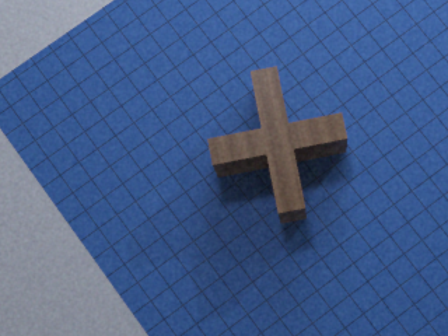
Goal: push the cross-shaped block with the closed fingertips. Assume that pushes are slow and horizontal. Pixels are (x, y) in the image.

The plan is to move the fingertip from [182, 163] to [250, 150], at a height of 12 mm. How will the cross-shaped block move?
It slides along with almost no turn.
